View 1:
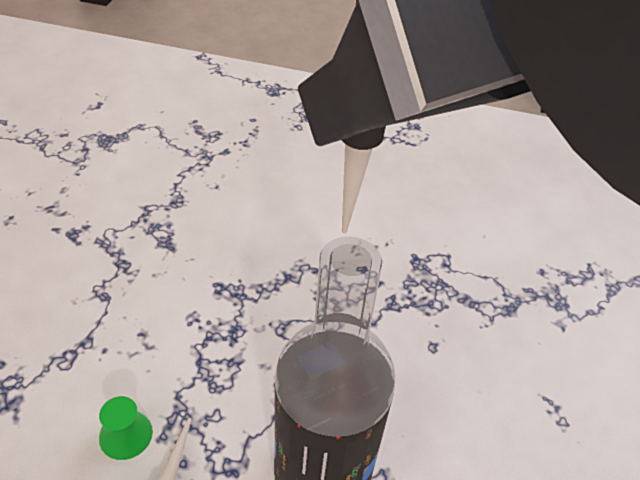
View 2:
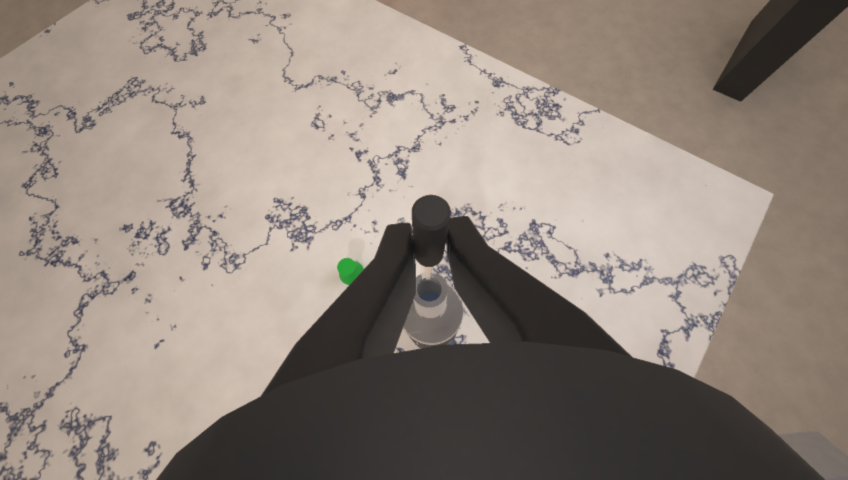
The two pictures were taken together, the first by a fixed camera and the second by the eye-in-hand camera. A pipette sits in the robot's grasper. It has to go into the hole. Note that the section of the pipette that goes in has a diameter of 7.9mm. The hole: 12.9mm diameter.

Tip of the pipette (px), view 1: (344, 231)
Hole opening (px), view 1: (350, 259)
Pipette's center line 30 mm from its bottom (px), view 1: (357, 154)
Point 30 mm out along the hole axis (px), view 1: (360, 186)
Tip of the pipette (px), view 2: (427, 275)
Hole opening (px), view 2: (429, 289)
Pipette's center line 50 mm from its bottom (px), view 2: (429, 241)
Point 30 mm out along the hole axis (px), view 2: (427, 273)
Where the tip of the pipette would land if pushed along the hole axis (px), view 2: (428, 279)
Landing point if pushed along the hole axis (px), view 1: (342, 248)
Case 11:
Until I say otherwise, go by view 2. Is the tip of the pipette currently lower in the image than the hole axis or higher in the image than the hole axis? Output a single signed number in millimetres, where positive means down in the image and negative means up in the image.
-5.1
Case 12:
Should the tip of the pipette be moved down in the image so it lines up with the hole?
Yes
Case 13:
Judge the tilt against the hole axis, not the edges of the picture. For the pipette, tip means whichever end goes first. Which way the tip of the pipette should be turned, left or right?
It should be turned to the right.
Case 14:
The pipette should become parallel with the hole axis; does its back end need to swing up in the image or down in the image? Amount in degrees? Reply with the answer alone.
Up, 1 deg
